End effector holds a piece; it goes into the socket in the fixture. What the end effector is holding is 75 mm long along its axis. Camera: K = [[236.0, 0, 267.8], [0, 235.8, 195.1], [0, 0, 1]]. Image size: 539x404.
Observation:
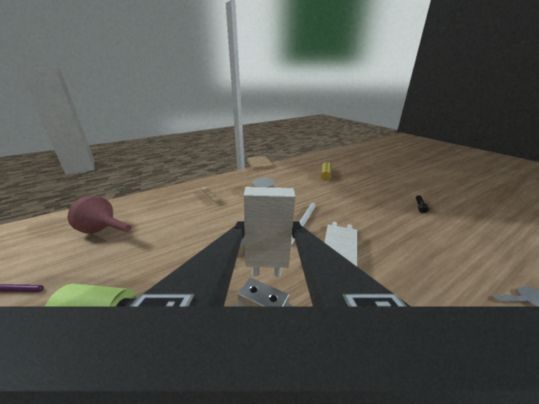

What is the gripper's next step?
Turn the piece 28° clockwise, as seen from its back end. Move the piece 3 mm left and 10 mm towards the camera. Then push it straight in.
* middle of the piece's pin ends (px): [266, 274]
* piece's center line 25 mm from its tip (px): [267, 250]
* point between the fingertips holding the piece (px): [268, 226]
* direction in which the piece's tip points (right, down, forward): [-0.03, 0.88, 0.48]
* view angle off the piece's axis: 43°
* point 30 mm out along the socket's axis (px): [262, 265]
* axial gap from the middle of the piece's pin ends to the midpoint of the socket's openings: 10 mm
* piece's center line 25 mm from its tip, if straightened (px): [266, 250]
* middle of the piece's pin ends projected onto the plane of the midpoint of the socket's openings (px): [266, 283]
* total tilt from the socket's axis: 2°
